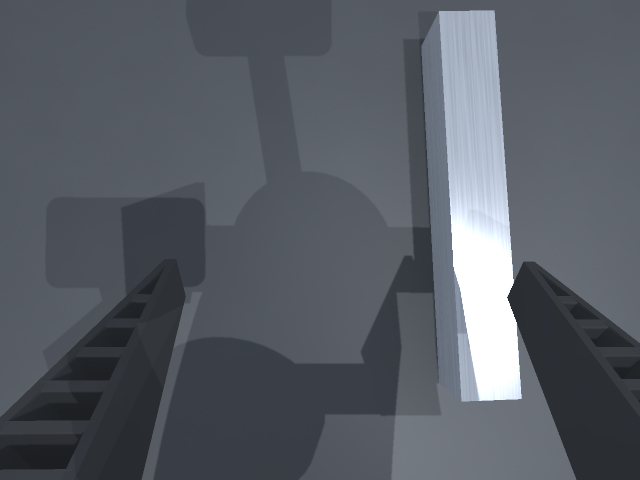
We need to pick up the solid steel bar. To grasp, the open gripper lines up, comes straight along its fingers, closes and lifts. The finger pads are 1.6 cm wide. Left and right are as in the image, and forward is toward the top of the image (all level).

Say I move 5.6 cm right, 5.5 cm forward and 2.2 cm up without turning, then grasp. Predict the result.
The fingers miss it, and close on air.
